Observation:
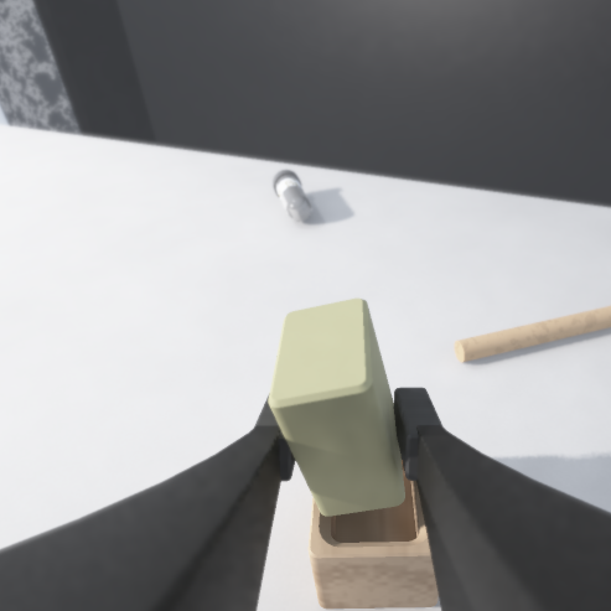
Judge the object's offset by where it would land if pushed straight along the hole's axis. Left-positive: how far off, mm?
2.1 mm

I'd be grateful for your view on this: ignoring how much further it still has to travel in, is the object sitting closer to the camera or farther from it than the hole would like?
farther

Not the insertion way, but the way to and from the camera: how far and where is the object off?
1.6 mm too far from the camera

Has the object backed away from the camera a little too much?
Yes

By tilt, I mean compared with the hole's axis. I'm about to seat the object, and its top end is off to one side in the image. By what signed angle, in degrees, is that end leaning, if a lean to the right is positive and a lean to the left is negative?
-10°
